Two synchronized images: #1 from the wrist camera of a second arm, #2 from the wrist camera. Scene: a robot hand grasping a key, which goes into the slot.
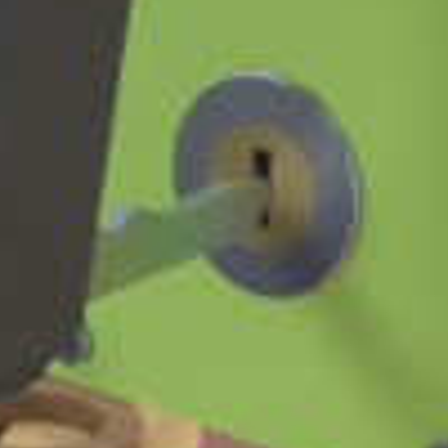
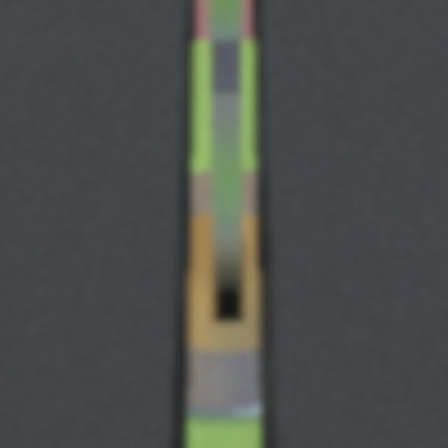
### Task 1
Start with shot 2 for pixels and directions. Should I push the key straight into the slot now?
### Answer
Yes. It's lined up and straight, so slide it straight in.
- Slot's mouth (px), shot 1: [261, 187]
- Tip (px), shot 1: [260, 188]
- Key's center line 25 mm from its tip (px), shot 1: [115, 247]
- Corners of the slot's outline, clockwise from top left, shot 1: [253, 146], [272, 152], [268, 228], [250, 223]
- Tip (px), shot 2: [228, 277]
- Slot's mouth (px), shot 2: [228, 279]
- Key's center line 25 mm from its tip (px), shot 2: [226, 32]
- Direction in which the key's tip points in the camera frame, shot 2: [0.01, 0.84, 0.54]
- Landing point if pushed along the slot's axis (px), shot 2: [228, 279]
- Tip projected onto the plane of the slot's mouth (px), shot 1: [261, 188]
